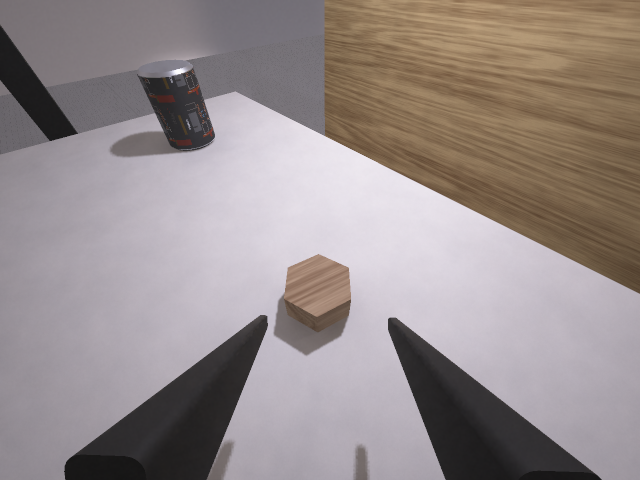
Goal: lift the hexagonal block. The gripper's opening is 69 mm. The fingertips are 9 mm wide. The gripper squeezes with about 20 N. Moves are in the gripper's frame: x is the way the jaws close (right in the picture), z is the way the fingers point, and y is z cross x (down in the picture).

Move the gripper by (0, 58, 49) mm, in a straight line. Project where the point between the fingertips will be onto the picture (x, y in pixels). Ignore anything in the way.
(327, 365)

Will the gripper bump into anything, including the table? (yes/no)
yes

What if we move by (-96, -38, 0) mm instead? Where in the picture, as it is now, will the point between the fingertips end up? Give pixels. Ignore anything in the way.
(158, 256)

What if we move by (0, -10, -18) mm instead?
(327, 318)
